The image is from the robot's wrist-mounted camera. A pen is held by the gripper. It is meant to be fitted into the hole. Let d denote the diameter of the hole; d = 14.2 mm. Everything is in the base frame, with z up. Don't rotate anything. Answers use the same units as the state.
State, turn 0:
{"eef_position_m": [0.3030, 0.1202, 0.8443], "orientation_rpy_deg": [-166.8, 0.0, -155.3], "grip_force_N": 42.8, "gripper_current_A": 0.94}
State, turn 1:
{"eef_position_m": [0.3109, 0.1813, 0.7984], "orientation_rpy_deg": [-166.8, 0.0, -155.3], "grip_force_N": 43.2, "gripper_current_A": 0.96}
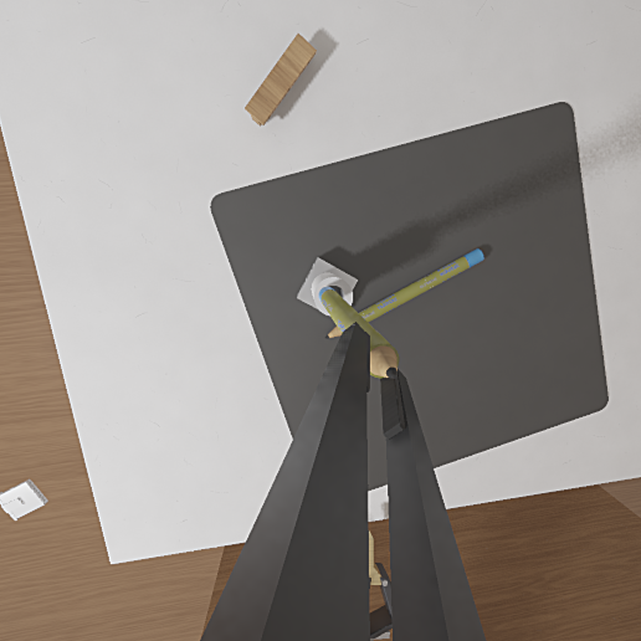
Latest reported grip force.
43.2 N
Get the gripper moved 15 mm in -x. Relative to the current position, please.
[-0.0150, 0.0000, 0.0000]
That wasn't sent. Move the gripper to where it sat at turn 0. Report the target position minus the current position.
[-0.0079, -0.0611, 0.0459]
